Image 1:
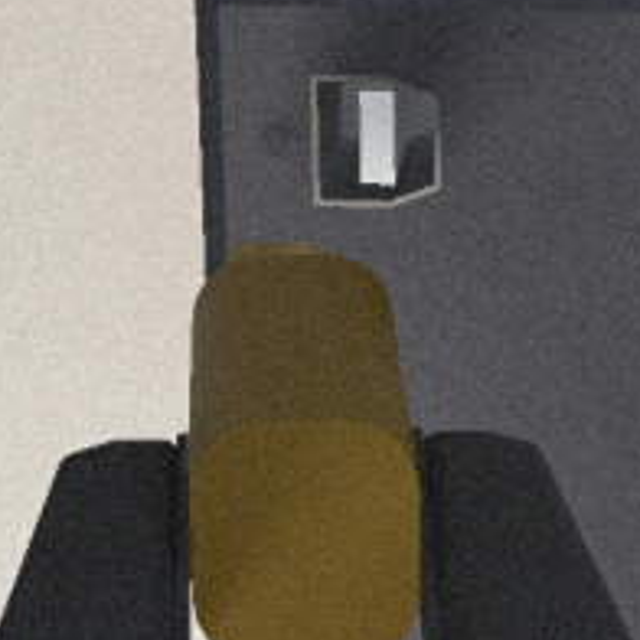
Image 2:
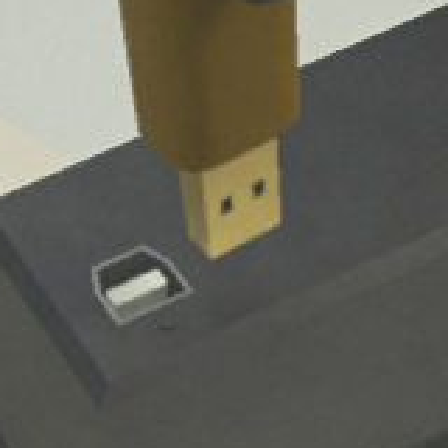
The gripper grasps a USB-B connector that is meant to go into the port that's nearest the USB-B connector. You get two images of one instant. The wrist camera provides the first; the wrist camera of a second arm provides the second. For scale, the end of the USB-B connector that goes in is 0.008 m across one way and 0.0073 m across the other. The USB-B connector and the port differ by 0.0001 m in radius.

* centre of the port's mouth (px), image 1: (375, 142)
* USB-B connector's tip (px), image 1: (288, 299)
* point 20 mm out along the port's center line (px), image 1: (337, 257)
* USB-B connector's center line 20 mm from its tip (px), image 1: (296, 408)
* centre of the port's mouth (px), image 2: (136, 282)
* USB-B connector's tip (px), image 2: (227, 224)
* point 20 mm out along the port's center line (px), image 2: (141, 135)
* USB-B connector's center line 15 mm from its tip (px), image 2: (215, 94)
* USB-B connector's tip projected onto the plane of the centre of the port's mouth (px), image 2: (220, 283)
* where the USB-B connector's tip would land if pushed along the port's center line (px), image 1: (307, 248)
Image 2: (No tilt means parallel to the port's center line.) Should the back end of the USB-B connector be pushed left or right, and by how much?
Right, 9.0°
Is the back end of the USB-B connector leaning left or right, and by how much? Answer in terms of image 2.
Left, 9.0°
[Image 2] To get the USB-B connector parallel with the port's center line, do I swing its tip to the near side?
no
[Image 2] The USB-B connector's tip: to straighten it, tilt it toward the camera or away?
Away, by 5.2°.
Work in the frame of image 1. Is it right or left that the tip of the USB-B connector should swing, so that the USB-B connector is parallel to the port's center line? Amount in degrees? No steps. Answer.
right, 7.2 deg
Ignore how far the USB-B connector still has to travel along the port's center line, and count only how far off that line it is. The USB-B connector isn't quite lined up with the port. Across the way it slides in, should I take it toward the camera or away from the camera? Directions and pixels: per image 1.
toward
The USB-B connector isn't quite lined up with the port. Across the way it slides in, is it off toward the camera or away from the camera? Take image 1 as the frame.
away
